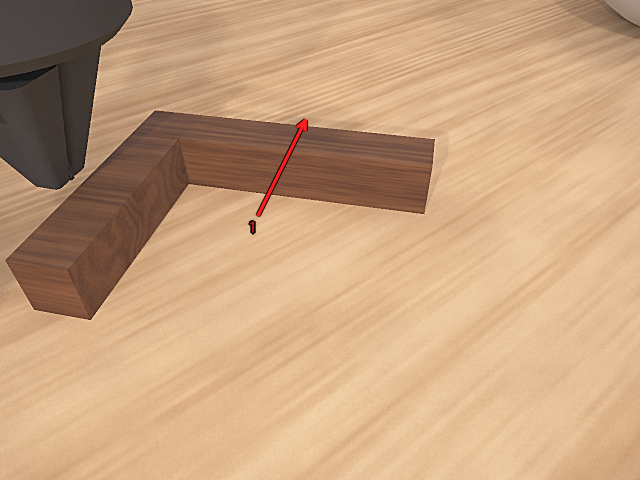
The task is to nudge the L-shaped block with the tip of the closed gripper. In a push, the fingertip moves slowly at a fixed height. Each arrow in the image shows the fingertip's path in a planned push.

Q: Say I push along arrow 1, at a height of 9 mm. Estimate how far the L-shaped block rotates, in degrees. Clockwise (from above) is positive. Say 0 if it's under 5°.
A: -24
